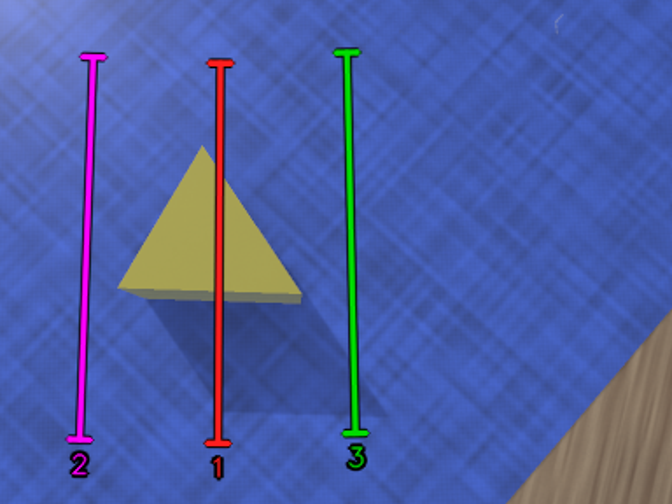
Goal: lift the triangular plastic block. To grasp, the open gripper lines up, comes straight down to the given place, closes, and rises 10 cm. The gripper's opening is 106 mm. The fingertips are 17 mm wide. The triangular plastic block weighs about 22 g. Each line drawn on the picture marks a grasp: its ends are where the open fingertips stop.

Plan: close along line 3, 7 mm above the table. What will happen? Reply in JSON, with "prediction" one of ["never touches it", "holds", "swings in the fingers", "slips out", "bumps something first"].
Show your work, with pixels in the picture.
Open fingertips: (346, 52) and (355, 433)
Way in: clear.
Between the pads: nothing. They close 5 mm to the side of it.
Answer: {"prediction": "never touches it"}
